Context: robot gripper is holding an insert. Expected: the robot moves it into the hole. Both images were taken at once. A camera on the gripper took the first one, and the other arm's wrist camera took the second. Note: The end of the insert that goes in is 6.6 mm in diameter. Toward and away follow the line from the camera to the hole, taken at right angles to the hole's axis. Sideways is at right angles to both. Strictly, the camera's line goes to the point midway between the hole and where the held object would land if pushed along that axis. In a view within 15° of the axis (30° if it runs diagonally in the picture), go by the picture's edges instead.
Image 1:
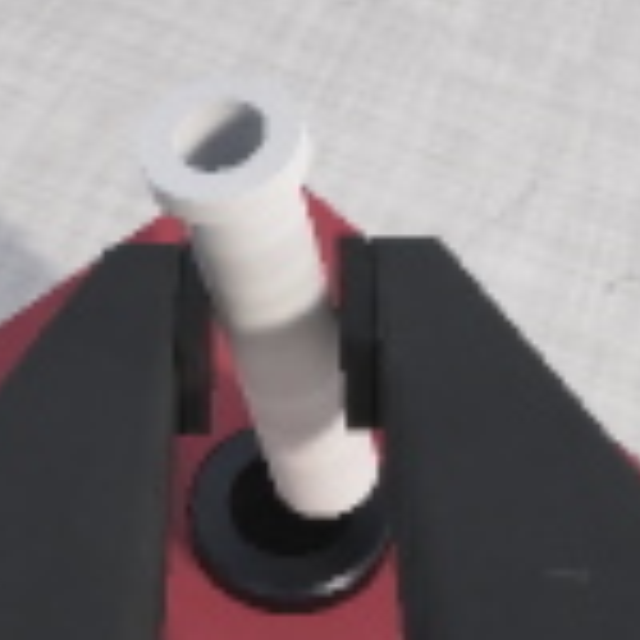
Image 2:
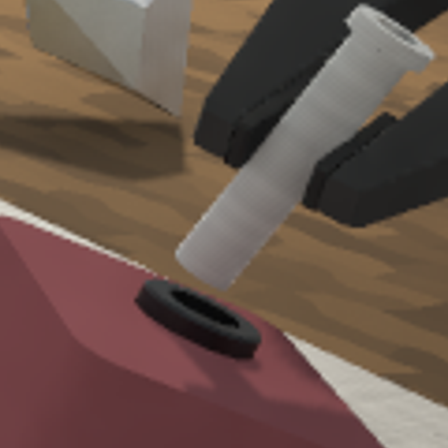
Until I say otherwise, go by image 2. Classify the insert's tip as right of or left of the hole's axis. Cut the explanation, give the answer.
Left

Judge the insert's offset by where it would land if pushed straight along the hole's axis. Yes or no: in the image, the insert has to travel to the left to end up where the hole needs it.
No

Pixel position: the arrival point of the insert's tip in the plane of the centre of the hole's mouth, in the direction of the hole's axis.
(185, 297)

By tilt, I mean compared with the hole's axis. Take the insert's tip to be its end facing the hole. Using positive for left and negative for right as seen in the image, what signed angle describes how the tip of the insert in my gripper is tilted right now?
10°

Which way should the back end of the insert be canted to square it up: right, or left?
It should be canted left.

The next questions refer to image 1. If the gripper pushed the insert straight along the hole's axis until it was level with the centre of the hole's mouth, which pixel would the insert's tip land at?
(325, 500)

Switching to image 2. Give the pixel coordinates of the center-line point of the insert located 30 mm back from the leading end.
(384, 46)

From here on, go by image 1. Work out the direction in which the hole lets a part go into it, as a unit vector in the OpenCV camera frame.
[0.02, 0.70, 0.72]

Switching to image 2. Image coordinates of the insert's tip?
(201, 270)

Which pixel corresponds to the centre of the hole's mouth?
(204, 308)

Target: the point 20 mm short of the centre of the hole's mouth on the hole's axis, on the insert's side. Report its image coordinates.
(296, 143)

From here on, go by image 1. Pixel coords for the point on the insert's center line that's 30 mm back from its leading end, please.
(227, 159)

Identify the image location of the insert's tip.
(326, 471)

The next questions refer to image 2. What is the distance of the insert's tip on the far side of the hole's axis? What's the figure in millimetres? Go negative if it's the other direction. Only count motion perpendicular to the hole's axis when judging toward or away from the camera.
0.6

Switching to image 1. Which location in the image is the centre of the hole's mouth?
(290, 501)

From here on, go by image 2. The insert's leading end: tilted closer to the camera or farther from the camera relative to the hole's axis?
Farther

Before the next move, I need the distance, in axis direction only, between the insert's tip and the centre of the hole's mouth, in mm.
3.4 mm

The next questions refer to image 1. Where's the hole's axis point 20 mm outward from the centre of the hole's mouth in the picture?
(288, 312)

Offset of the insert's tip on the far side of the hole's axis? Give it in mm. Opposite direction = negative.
0.1

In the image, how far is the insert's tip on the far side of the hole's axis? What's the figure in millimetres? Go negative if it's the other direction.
0.1
